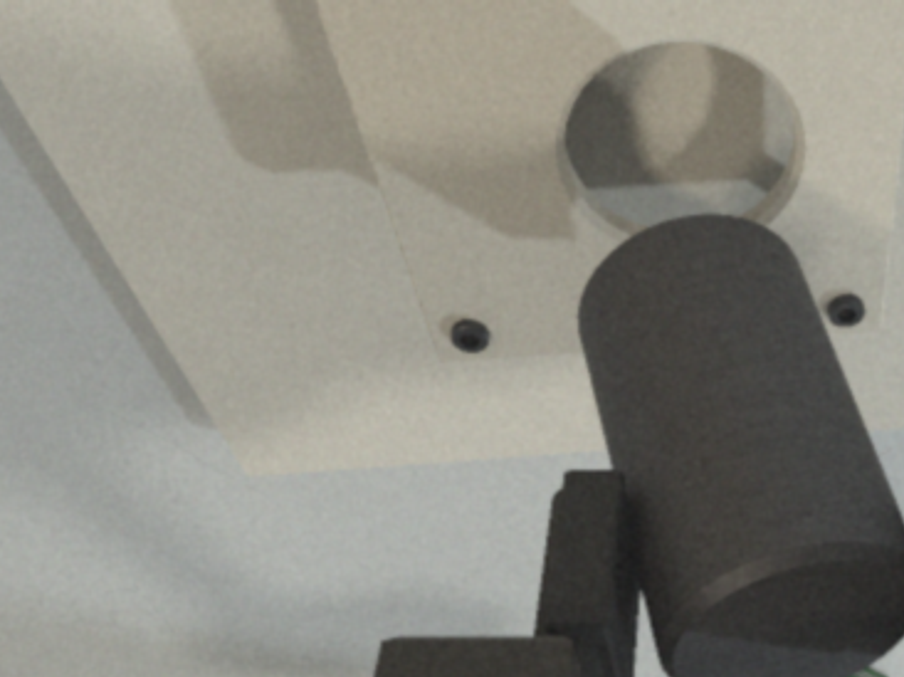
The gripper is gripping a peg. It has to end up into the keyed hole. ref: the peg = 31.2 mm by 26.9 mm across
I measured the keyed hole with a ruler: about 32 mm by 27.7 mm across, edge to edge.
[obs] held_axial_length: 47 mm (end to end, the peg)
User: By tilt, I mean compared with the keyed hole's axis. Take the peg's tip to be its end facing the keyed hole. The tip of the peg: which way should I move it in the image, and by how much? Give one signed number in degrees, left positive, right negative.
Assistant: -9.5°

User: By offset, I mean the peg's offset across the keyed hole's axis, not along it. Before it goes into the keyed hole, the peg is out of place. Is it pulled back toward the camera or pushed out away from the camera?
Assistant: Pushed out
